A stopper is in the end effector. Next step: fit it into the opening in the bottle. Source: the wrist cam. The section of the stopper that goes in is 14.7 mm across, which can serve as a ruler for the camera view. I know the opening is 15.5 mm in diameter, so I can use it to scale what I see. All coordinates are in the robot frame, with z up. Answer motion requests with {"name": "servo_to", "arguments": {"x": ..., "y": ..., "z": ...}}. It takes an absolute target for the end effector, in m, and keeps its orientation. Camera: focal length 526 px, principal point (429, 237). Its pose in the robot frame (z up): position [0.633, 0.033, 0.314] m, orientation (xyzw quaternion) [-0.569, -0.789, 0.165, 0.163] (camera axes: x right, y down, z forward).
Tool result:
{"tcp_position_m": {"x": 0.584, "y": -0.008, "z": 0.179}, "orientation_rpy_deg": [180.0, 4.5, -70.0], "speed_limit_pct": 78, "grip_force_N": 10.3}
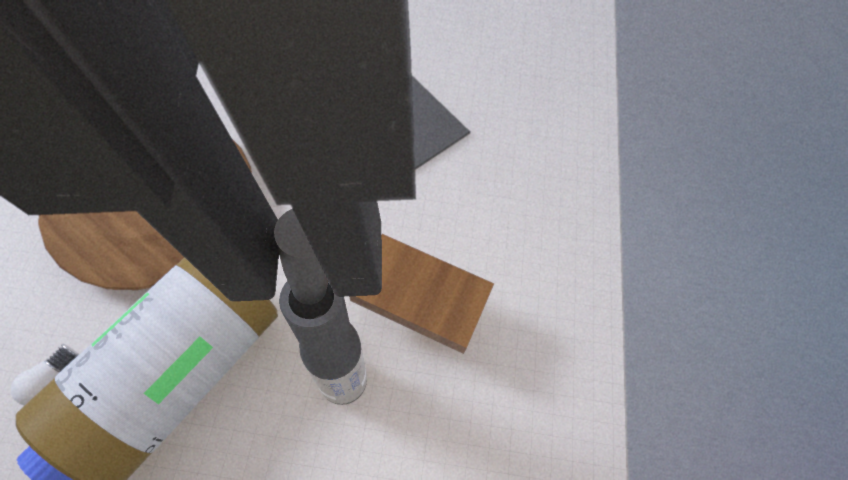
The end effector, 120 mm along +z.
{"name": "servo_to", "arguments": {"x": 0.584, "y": -0.008, "z": 0.299}}
